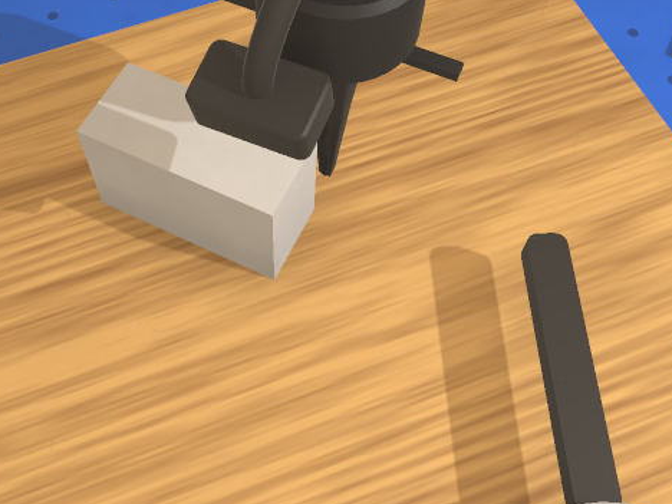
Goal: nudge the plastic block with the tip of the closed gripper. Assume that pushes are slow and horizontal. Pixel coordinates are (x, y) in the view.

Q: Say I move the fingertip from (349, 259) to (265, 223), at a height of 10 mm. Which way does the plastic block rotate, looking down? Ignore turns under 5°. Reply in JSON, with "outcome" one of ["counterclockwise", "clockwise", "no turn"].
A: {"outcome": "no turn"}
